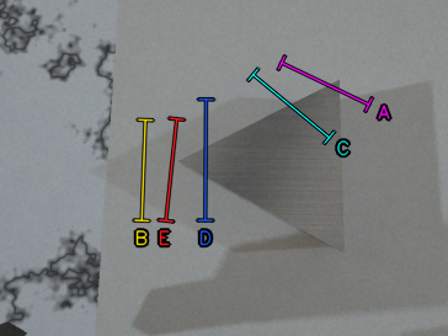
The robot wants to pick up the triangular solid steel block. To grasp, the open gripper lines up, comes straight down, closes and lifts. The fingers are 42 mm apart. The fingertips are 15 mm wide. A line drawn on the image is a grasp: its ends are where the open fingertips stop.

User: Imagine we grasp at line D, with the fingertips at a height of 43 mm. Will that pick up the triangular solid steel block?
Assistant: No
